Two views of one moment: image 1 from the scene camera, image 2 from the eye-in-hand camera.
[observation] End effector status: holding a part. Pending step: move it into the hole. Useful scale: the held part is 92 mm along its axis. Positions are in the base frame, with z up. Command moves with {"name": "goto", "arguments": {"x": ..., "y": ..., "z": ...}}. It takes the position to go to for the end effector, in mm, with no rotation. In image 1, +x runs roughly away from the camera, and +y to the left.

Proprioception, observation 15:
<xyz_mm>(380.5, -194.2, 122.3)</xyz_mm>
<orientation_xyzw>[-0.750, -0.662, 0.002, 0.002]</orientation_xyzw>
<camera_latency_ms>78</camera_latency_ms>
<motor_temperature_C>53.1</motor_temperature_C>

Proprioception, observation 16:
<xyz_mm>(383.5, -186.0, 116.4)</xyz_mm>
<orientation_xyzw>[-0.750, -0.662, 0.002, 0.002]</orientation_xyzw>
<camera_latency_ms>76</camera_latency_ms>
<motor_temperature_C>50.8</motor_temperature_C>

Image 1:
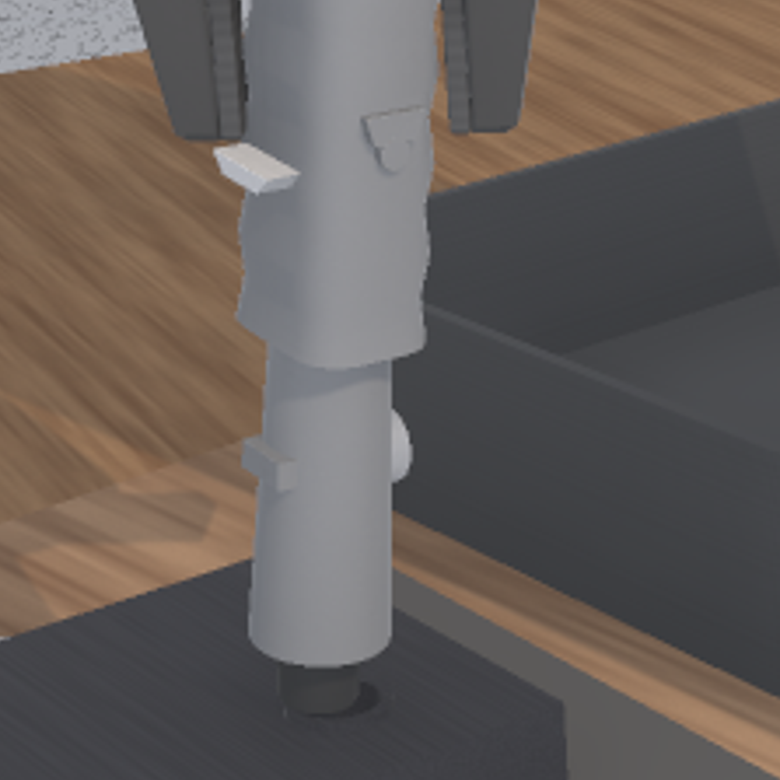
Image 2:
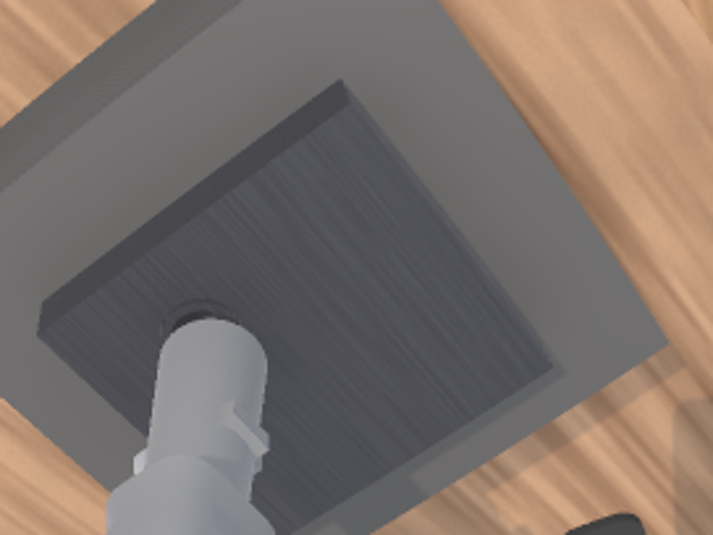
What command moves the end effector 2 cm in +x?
{"name": "goto", "arguments": {"x": 403.5, "y": -186.0, "z": 116.4}}
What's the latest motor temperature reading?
50.8 C
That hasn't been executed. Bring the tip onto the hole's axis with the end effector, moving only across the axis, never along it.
{"name": "goto", "arguments": {"x": 383.4, "y": -188.4, "z": 116.4}}
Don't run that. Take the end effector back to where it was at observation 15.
{"name": "goto", "arguments": {"x": 380.5, "y": -194.2, "z": 122.3}}
